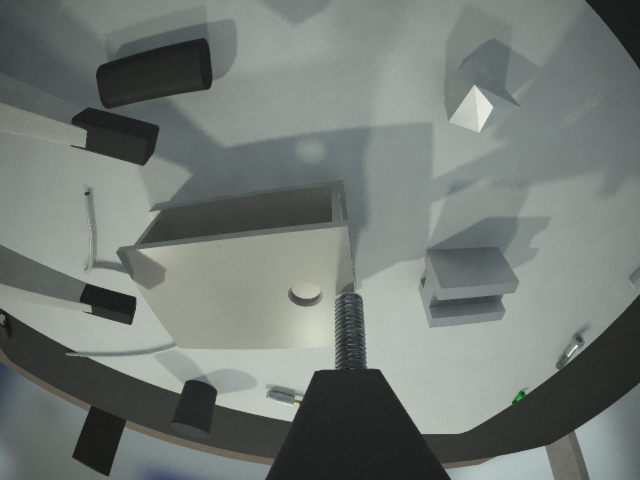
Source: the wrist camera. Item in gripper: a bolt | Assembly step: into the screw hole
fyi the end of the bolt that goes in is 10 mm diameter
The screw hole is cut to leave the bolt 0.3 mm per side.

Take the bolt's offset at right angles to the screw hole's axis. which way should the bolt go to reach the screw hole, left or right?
left
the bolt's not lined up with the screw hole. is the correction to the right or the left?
to the left
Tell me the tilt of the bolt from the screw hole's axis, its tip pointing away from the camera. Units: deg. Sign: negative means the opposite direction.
-8
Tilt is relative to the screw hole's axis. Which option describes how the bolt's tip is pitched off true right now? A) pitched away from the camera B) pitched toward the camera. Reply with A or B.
B
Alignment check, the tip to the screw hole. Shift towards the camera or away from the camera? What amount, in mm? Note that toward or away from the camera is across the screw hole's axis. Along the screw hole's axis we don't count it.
0.2 mm towards
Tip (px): [348, 299]
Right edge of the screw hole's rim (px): [320, 295]
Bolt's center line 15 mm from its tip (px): [350, 337]
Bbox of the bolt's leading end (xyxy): [334, 291, 362, 306]
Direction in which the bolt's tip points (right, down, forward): [0.03, -0.70, 0.72]
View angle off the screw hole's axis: 46°
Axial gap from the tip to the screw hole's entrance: 1.7 mm
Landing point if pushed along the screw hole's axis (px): [348, 295]
